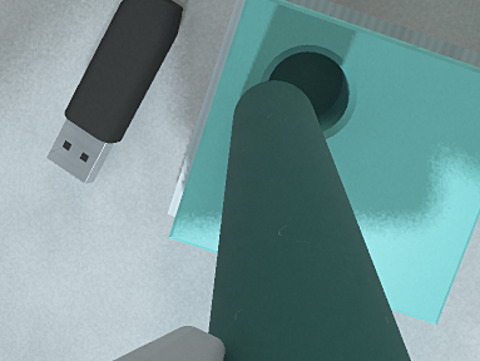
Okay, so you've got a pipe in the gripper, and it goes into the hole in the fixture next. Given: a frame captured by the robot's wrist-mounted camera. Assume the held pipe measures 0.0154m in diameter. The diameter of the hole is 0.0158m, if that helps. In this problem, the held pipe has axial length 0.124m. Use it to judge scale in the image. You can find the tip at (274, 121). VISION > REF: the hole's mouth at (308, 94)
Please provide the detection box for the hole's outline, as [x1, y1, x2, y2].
[266, 52, 349, 135]
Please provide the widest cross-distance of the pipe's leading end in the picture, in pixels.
82 px
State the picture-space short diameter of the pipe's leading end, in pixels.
80 px
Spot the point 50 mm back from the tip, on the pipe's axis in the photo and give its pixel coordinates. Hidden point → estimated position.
(282, 187)
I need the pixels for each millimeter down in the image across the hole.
5.3
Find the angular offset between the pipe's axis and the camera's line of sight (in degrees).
10°
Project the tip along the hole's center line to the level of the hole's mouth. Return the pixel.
(274, 120)
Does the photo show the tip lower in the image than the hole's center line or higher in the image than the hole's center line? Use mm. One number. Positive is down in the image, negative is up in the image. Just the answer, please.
4.9
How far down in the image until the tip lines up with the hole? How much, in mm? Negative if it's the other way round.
-4.9
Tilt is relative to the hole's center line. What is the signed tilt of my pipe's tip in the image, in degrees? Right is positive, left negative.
-2°
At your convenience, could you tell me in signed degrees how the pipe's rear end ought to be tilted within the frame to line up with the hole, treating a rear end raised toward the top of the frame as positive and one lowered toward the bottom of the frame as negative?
+2°
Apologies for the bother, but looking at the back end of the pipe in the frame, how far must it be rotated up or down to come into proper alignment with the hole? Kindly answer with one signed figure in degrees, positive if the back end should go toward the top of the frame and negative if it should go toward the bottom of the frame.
+2°
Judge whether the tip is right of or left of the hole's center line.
Left
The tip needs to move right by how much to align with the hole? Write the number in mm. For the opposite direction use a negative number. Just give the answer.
6.4
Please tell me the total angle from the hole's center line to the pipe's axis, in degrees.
3°
